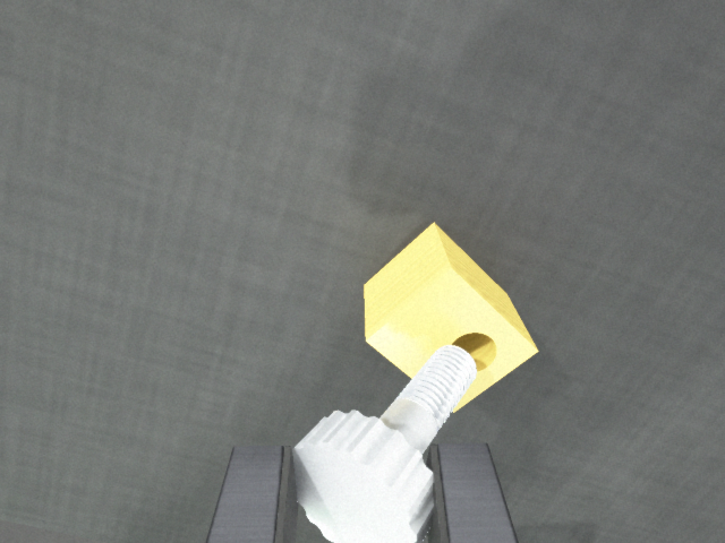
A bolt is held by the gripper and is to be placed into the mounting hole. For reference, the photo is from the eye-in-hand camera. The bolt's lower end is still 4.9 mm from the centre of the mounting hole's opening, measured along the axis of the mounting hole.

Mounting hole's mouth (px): (472, 353)
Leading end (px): (455, 364)
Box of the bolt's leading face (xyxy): [435, 344, 477, 383]
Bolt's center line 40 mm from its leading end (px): (374, 470)
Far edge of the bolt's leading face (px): (459, 383)
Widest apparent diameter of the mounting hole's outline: 49 px
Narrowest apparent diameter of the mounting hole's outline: 39 px
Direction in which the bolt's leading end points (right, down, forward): [0.54, -0.39, 0.74]
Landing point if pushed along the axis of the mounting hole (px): (452, 352)
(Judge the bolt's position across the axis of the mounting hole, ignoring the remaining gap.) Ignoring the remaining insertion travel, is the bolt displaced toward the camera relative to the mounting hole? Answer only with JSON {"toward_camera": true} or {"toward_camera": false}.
{"toward_camera": true}
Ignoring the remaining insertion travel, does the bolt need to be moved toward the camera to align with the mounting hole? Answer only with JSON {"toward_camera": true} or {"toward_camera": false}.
{"toward_camera": false}
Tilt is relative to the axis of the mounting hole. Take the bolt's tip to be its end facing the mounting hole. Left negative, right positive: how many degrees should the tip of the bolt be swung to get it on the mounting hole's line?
-31.7°
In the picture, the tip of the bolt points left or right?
right
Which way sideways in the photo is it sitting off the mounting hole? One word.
left
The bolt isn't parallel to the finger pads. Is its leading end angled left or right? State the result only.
Right
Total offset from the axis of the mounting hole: 5 mm
